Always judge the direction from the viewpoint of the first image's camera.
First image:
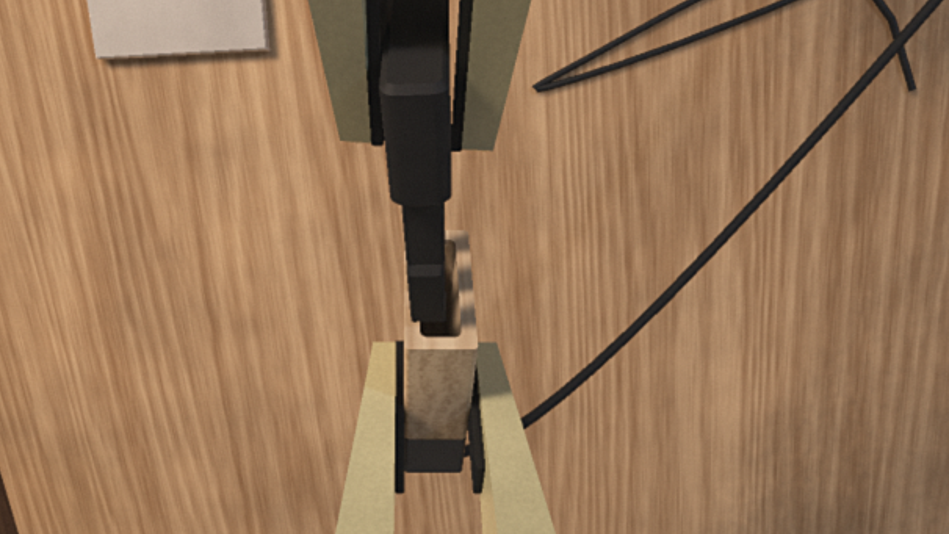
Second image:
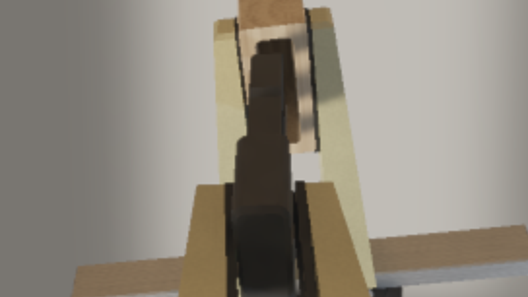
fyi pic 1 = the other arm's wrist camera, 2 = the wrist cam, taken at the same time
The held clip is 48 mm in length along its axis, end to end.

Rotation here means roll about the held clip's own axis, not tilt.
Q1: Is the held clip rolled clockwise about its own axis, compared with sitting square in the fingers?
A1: No
